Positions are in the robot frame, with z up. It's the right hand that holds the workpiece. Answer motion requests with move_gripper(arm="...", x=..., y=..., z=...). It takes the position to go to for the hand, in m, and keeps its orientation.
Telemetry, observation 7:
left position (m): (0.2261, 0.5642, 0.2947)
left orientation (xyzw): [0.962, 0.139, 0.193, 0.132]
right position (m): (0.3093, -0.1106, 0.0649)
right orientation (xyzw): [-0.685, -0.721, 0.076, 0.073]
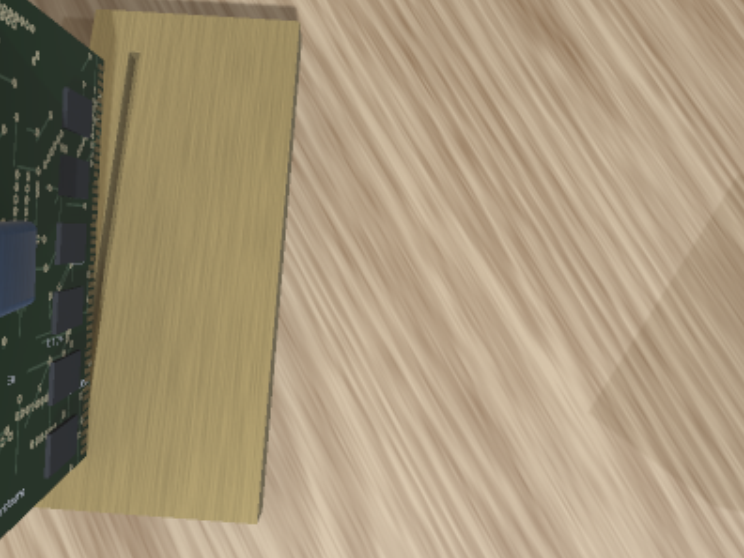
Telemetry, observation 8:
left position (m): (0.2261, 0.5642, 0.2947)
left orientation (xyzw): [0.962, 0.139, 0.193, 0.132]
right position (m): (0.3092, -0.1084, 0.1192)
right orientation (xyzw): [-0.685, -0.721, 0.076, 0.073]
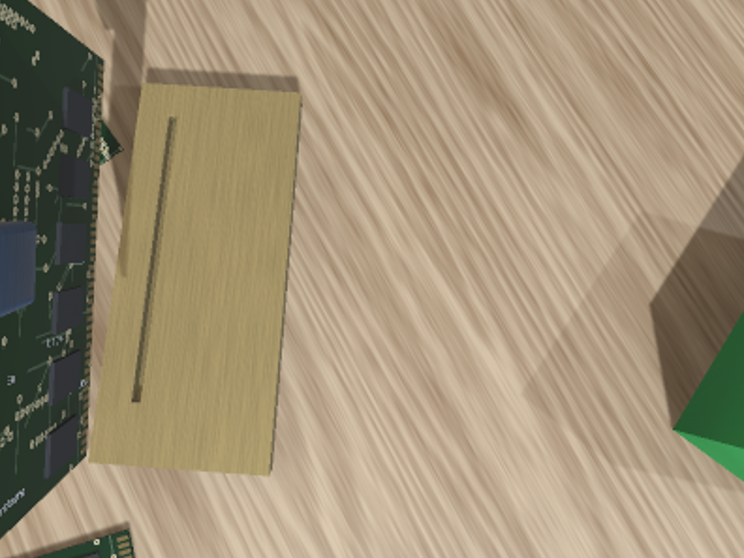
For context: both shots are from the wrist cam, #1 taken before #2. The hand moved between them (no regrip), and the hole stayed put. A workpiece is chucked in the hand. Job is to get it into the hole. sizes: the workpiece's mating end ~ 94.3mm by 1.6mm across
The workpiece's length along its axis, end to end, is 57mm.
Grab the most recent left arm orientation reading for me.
[0.962, 0.139, 0.193, 0.132]

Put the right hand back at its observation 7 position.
move_gripper(arm="right", x=0.3093, y=-0.1106, z=0.0649)

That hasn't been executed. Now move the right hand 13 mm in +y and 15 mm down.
move_gripper(arm="right", x=0.3092, y=-0.0954, z=0.1042)
